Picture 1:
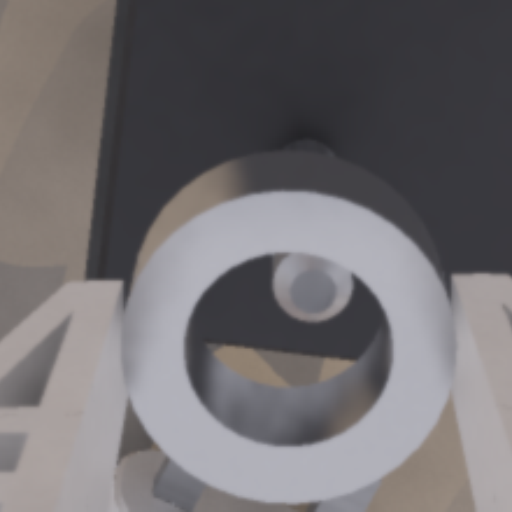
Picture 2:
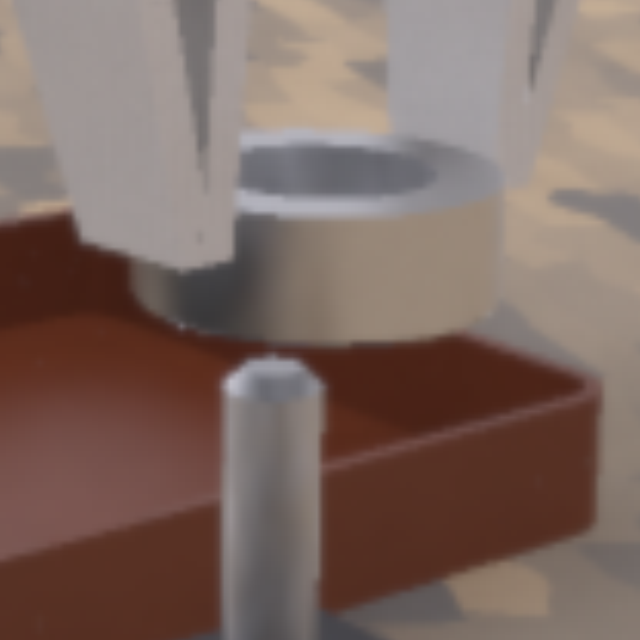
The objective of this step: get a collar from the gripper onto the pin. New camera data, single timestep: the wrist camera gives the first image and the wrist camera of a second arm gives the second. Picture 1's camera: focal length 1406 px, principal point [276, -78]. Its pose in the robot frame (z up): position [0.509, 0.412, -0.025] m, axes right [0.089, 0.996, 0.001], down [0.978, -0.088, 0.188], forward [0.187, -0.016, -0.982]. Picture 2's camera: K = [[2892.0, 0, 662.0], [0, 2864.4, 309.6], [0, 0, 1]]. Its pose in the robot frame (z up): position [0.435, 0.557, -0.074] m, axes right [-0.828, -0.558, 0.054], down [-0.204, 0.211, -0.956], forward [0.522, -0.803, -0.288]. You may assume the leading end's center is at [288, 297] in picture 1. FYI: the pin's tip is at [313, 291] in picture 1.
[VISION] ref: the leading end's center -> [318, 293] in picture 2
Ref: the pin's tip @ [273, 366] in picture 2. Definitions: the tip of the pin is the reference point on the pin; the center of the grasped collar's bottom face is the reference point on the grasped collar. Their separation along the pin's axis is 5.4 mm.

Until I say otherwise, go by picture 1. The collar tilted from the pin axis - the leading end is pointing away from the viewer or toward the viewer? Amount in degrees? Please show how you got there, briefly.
If it were straight, the collar would be seen about 26° from end-on
It's seen about 26° from end-on
Its tail end leans 26 - 26 = 0°
Final answer: 0 degrees
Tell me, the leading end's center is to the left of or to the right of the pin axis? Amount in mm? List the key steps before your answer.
Leading end at [288, 297], pin at [313, 291]
Gap along the axis ≈ 5.4 mm
Pushed straight on, it lands at [287, 268]
Its miss has a component of 24.5 px to the left
Scale that way ≈ 11.67 px/mm
Offset = 24.5 / 11.67 = 2.1 mm
Final answer: Left, 2.1 mm
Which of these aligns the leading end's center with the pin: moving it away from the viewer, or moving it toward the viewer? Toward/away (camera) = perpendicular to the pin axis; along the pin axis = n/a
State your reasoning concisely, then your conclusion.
Picture 1: leading end at [288, 297], pin at [313, 291]
Picture 2: leading end at [318, 293], pin at [273, 366]
Let g be the gap along the axis, d the offset away from picture 1's camera, and s the offset to the right in picture 1
s ≈ -2.1 mm
In picture 1 it looks 0.3 mm out along the axis: 0.43 g + 0.9 d + 0.02 s = 0.3
In picture 2 it looks 5.2 mm out along the axis: 0.95 g + 0.22 d - 0.22 s = 5.2
Solving: g = 5.5 mm, d = -2.3 mm
Final answer: Away
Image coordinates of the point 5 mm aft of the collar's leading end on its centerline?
[288, 326]
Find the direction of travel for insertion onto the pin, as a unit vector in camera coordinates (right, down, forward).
[0.00, -0.19, 0.98]
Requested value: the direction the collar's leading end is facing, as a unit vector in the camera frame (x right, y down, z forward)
[0.01, -0.19, 0.98]
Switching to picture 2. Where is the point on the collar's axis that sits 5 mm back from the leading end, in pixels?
[320, 224]
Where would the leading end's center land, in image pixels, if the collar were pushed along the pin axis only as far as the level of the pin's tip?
[317, 367]
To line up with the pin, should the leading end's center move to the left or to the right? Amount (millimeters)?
Left, 3.0 mm
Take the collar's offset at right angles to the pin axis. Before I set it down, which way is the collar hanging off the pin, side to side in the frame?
Right
